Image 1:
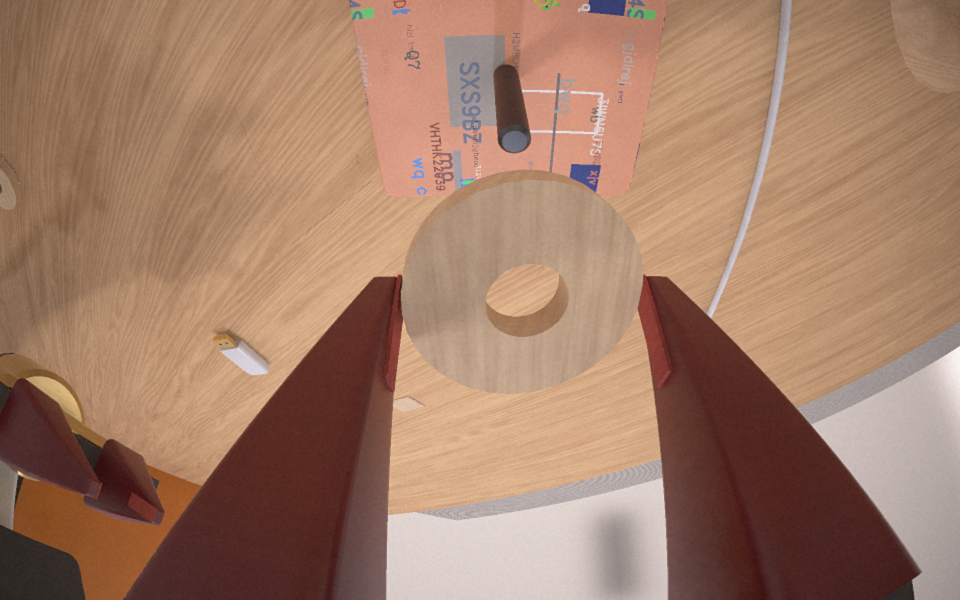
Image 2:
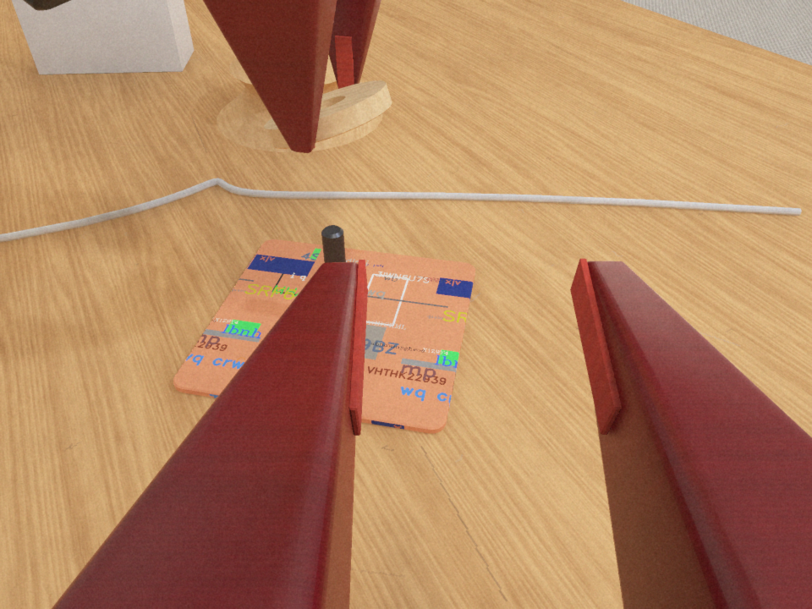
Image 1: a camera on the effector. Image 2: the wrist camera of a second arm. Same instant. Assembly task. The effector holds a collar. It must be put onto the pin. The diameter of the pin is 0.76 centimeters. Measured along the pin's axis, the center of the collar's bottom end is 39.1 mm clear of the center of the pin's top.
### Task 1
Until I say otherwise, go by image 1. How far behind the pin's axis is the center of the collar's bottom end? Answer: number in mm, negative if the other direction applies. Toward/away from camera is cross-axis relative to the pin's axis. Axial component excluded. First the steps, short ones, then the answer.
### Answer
Image 1: leading end at (520, 283), pin at (514, 141)
Image 2: leading end at (332, 123), pin at (332, 229)
Let g be the gap along the axis, d the offset away from image 1's camera, and s the offset to the right in image 1
s ≈ -1.6 mm
In image 1 it looks 22.5 mm out along the axis: 0.51 g + 0.86 d + 0.01 s = 22.5
In image 2 it looks 31.4 mm out along the axis: 0.83 g - 0.12 d + 0.54 s = 31.4
Solving: g = 39.3 mm, d = 2.9 mm
Answer: 2.9
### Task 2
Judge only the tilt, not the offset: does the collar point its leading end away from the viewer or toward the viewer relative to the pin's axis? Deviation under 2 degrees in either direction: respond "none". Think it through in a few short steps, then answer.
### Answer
If it were straight, the collar would be seen about 49° from end-on
It's seen about 31° from end-on
Its tail end leans 49 - 31 = 18° toward the viewer, so its leading end points away from the viewer
Answer: Away
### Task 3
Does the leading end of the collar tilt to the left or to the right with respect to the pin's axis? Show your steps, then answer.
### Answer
Leading end at (520, 283)
10 mm back along its center line: (533, 317)
If it were straight, that would be at (524, 334)
The difference has a component of 10.3 px to the right
At about 6.87 px/mm, that's 10.3 / 6.87 = 1.5 mm
Its tail end leans asin(1.5 / 10) = 9° that way, so its leading end points to the left
Answer: Left
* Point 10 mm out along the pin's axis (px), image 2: (330, 204)
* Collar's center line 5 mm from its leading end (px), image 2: (326, 106)
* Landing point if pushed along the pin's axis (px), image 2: (340, 232)
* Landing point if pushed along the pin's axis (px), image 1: (508, 153)
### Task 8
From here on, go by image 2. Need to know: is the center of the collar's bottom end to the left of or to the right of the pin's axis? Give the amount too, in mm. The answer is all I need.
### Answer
Right, 2.6 mm
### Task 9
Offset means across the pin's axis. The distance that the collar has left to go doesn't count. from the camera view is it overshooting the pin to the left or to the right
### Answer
to the right
